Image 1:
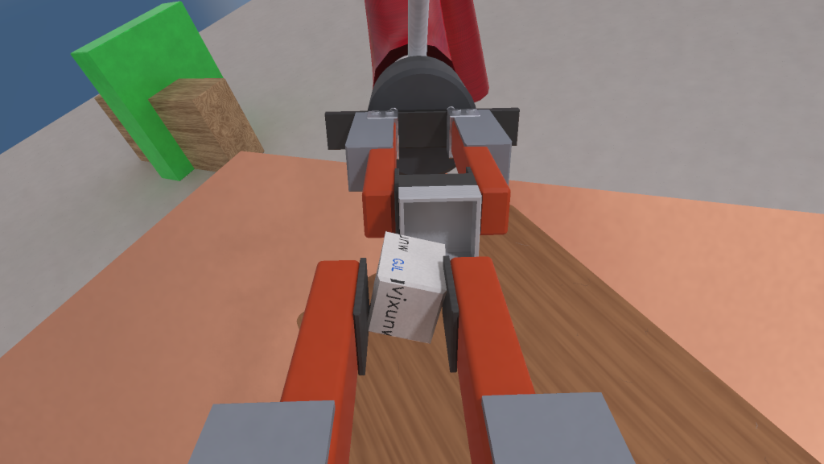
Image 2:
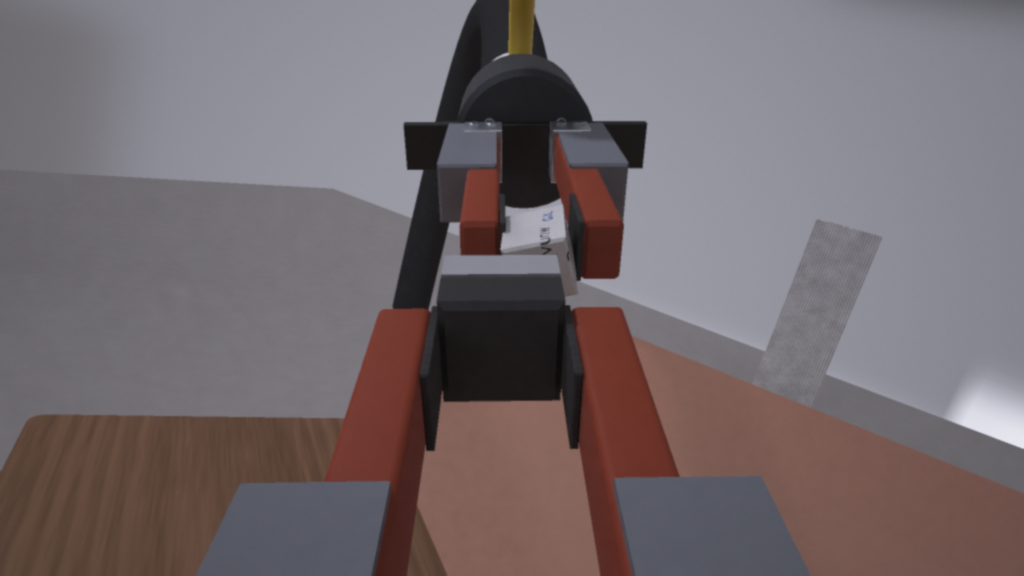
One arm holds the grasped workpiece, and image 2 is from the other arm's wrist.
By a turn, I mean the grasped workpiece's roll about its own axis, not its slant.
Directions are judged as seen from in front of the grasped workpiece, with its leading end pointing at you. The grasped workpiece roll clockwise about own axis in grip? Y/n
No
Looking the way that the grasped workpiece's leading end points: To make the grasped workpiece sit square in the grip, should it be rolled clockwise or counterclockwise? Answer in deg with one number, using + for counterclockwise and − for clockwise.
14
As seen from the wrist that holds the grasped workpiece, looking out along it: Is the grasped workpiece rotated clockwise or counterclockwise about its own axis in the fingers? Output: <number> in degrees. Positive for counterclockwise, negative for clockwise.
-14
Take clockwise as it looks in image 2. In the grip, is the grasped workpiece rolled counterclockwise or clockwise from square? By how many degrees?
14° counterclockwise
